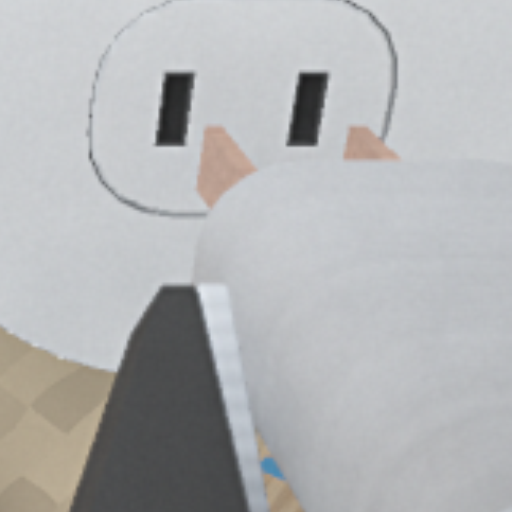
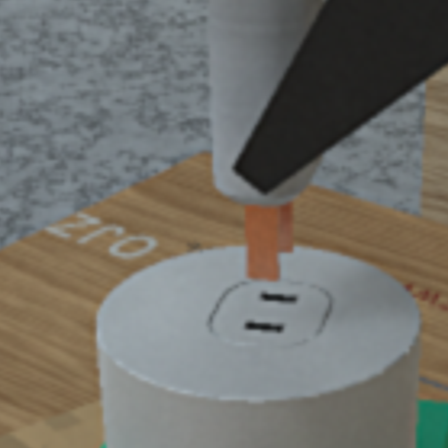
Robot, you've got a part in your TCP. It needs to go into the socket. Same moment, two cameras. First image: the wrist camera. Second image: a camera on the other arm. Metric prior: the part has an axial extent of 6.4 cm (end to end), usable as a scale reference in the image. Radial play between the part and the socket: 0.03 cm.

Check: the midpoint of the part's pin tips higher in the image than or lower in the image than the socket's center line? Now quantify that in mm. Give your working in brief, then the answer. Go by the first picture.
Tip at (278,155), socket at (241,109)
Gap along the axis ≈ 10.7 mm
Pushed straight in, it lands at (239,109)
Its miss has a component of 0.4 px toward the bottom of the picture
Scale that way ≈ 9.73 px/mm
Offset = 0.4 / 9.73 = 0.0 mm
Final answer: 0.0 mm

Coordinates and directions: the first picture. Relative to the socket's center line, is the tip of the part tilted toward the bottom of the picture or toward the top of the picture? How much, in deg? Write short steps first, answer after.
Tip at (278,155)
30 mm back along its center line: (424,328)
If it were straight, that would be at (424,329)
The difference has a component of 0.7 px toward the top of the picture
At about 12.36 px/mm, that's 0.7 / 12.36 = 0.1 mm
Its rear end leans asin(0.1 / 30) = 0° that way
Final answer: 0°

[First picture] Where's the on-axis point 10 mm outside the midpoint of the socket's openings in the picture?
(277,152)

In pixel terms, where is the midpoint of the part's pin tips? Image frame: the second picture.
(270,265)

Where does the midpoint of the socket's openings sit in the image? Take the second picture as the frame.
(271,312)

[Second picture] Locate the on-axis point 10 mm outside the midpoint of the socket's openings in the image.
(270,268)

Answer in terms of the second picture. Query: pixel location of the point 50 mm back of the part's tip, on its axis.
(267,17)

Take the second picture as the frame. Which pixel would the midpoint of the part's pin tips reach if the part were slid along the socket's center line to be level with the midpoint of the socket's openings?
(271,312)
